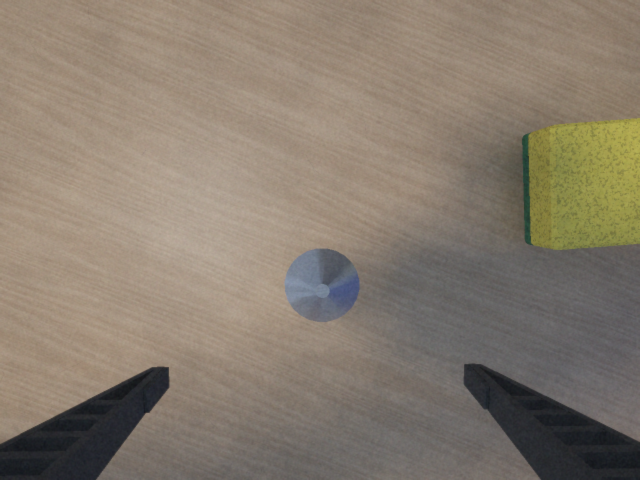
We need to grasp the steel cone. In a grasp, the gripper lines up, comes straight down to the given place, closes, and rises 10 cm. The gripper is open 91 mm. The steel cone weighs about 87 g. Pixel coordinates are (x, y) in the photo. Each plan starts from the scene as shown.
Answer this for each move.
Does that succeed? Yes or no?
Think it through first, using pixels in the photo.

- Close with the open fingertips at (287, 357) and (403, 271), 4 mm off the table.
Way in: clear.
Between the pads: nothing. They close 1 mm short of it.
Answer: No

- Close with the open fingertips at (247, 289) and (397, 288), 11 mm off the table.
Way in: clear.
The fingers overlap it by 5 mm from their tips.
They meet a corner or a slope.
That's too steep for friction to hold.
Answer: No
